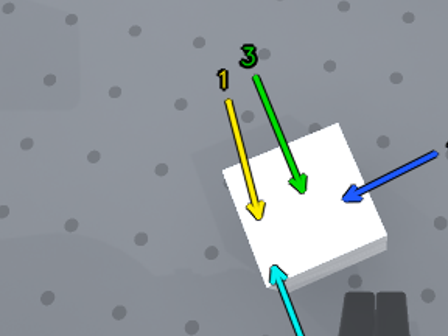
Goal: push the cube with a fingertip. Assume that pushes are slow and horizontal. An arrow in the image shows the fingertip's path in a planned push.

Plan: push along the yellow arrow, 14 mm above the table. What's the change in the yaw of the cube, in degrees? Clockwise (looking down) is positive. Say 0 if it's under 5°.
-61

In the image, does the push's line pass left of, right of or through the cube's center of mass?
Left of it

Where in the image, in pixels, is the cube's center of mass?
[311, 213]
